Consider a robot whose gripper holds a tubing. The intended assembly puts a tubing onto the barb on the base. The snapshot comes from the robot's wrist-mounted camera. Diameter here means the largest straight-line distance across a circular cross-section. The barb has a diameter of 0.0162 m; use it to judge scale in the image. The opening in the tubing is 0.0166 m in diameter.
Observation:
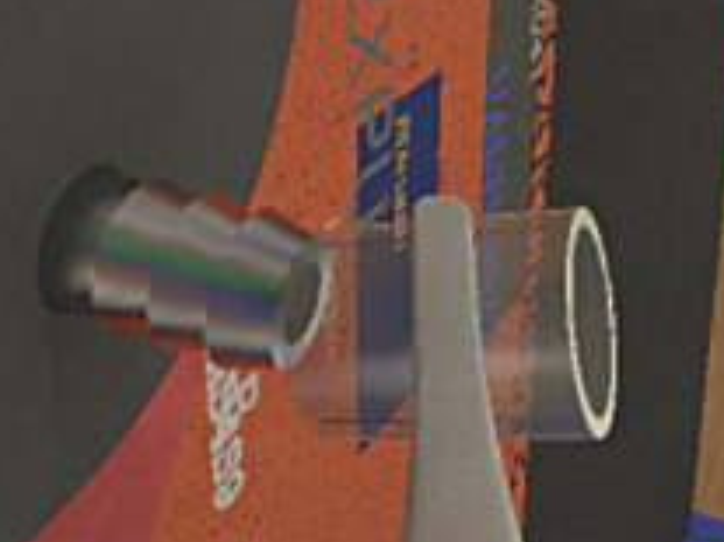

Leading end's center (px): (328, 332)
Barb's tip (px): (302, 303)
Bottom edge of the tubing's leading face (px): (324, 440)
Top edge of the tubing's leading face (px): (331, 231)
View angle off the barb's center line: 69.2°
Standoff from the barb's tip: 3 mm
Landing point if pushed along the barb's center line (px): (298, 322)
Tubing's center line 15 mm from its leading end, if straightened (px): (476, 378)

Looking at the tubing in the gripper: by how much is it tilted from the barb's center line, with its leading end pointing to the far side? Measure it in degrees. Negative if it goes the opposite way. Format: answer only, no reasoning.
+7.3

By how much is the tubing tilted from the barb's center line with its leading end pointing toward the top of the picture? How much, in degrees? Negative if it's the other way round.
-17.4

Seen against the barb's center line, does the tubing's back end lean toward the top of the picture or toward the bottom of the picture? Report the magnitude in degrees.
17.4° up
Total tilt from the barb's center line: 18.8°
